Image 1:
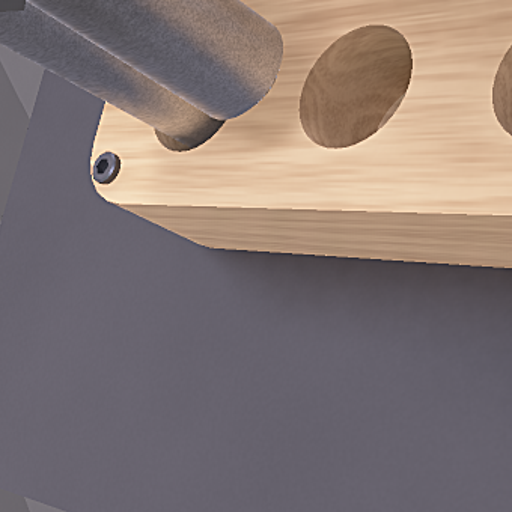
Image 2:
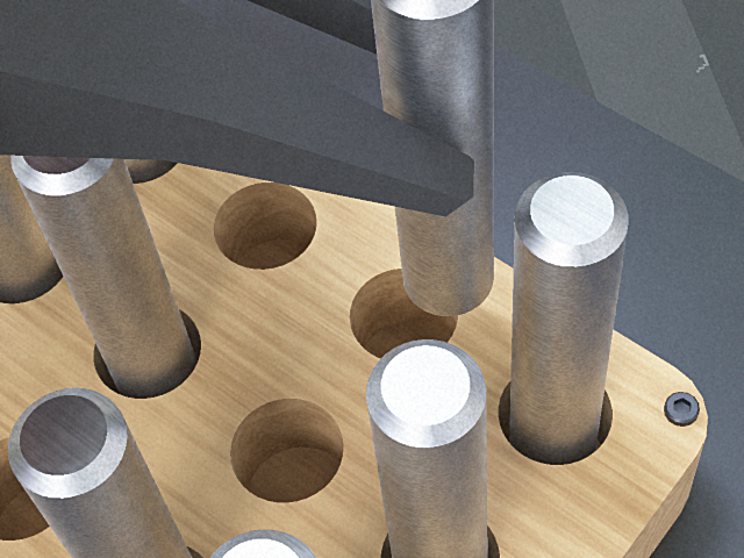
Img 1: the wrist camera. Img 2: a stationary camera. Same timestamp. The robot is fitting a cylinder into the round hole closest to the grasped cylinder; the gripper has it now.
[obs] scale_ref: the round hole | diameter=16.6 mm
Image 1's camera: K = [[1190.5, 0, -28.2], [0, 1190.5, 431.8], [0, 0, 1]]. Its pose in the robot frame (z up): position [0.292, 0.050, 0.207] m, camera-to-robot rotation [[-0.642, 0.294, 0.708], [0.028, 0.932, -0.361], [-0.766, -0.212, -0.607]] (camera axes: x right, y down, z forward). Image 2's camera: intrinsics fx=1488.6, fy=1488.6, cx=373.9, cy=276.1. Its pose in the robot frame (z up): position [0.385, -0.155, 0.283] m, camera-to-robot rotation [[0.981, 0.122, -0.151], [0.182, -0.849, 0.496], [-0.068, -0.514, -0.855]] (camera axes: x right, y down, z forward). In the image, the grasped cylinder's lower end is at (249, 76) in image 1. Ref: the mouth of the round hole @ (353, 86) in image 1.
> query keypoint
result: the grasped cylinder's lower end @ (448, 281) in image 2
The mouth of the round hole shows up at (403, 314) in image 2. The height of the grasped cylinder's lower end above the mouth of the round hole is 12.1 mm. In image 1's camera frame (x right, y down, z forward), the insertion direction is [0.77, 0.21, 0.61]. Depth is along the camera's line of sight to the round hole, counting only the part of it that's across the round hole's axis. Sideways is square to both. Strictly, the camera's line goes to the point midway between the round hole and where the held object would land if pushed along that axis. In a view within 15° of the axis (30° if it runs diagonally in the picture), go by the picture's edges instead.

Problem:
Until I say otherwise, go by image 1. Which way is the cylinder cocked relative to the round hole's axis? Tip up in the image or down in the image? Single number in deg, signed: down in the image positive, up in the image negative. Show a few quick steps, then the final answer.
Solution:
Tip at (249, 76)
20 mm back along its center line: (141, 3)
If it were straight, that would be at (142, 9)
The difference has a component of 4.1 px up in the image
At about 9.09 px/mm, that's 4.1 / 9.09 = 0.5 mm
Its tail end leans asin(0.5 / 20) = 1° that way, so its tip points down in the image
=> 1
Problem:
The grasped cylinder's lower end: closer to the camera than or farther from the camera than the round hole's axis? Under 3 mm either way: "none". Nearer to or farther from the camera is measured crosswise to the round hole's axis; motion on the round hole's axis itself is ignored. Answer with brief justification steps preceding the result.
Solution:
Image 1: tip at (249, 76), round hole at (353, 86)
Image 2: tip at (448, 281), round hole at (403, 314)
Let g be the gap along the axis, d the offset away from image 1's camera, and s the offset downward in image 1
s ≈ 5.8 mm
In image 1 it looks 11.5 mm out along the axis: 0.69 g + 0.73 d - 0.02 s = 11.5
In image 2 it looks 4.1 mm out along the axis: 0.49 g - 0.82 d + 0.3 s = 4.1
Solving: g = 12.2 mm, d = 4.4 mm
=> farther
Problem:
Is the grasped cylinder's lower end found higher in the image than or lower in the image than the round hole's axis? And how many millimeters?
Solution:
lower, 5.8 mm
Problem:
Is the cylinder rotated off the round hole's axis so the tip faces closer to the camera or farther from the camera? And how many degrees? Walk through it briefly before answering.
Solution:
Tip at (249, 76)
20 mm back along its center line: (141, 3)
If it were straight, that would be at (142, 9)
The difference has a component of 4.1 px farther from the camera
At about 5.1 px/mm, that's 4.1 / 5.1 = 0.8 mm
Its tail end leans asin(0.8 / 20) = 2° that way, so its tip points closer to the camera
=> closer, 2°
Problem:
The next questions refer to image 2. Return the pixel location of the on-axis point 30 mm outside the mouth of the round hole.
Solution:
(392, 205)
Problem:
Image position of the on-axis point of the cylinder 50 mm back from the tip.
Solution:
(436, 77)
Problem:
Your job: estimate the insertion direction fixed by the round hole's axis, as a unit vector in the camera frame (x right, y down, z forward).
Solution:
[0.07, 0.51, 0.85]
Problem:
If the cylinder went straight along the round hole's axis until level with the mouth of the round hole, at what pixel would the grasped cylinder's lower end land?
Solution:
(450, 322)
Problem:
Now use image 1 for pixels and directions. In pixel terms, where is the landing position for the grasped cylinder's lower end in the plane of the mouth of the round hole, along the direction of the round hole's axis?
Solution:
(305, 112)
